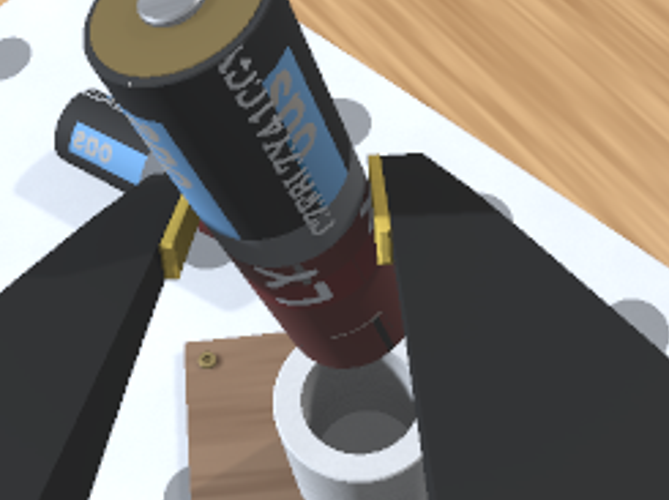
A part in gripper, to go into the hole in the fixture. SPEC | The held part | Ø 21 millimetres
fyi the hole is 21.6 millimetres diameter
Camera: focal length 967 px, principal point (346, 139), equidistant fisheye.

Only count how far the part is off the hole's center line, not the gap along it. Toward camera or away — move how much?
4.1 mm toward the camera.
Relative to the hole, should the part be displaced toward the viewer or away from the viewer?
Toward the viewer
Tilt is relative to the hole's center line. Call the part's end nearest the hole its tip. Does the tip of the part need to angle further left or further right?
Further left
